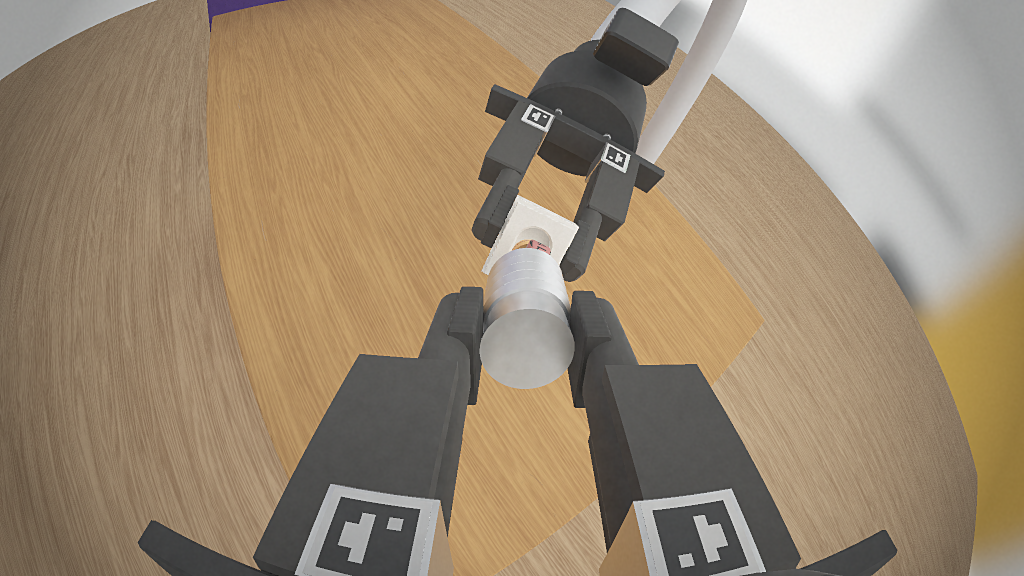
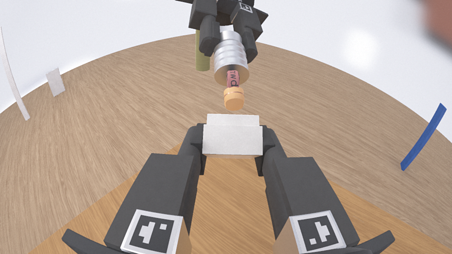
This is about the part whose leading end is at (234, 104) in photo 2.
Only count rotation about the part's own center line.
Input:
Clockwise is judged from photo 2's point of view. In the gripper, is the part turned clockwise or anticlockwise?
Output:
anticlockwise
